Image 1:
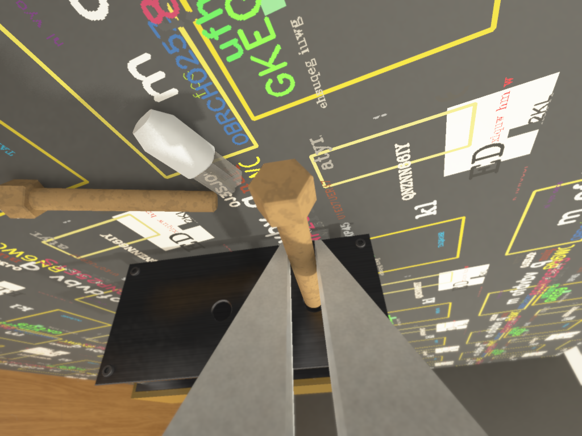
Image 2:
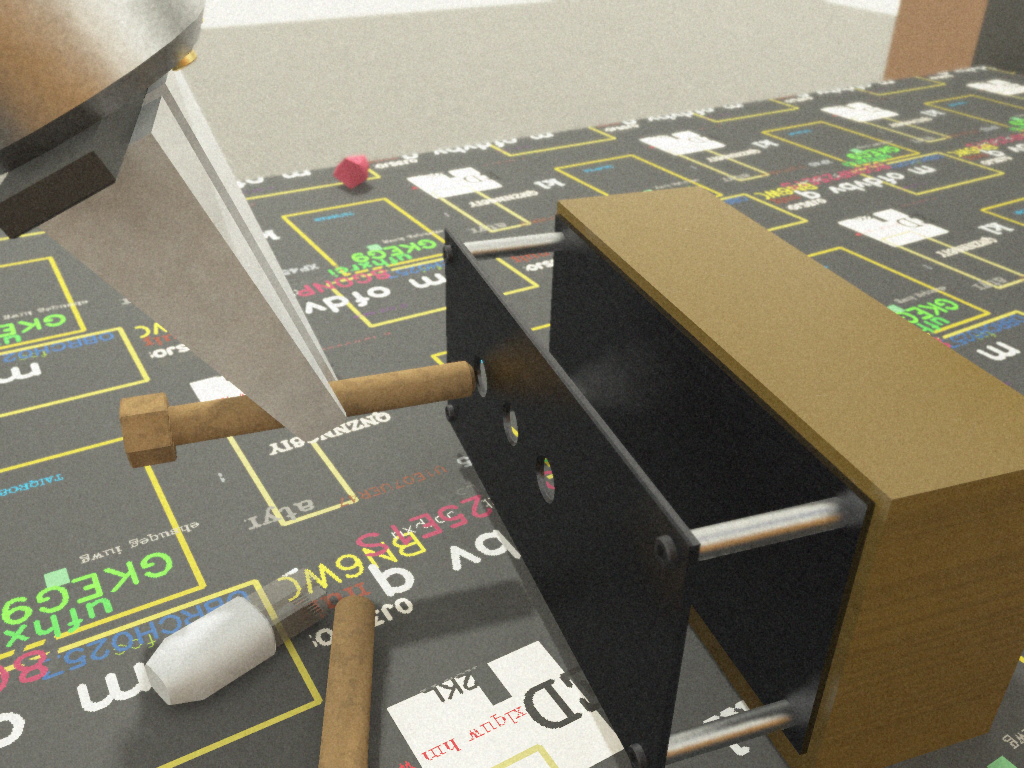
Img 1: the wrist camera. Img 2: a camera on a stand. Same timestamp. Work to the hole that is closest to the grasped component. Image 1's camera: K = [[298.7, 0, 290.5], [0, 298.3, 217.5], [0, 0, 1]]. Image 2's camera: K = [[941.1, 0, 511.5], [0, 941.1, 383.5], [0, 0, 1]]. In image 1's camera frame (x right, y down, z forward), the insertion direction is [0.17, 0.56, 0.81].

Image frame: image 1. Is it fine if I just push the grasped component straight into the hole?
Yes. It's lined up and straight, so slide it straight in.
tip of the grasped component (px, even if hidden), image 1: [314, 298]
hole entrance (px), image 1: [314, 300]
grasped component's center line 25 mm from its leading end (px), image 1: [307, 276]
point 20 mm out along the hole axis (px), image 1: [309, 284]
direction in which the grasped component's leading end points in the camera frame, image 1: [0.16, 0.57, 0.81]
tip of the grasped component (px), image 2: [472, 377]
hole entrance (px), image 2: [480, 376]
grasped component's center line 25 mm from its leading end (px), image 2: [372, 394]
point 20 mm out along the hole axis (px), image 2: [401, 388]
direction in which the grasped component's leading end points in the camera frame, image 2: [0.94, -0.16, 0.29]
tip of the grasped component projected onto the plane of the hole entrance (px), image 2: [480, 376]
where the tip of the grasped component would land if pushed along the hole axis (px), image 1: [314, 300]
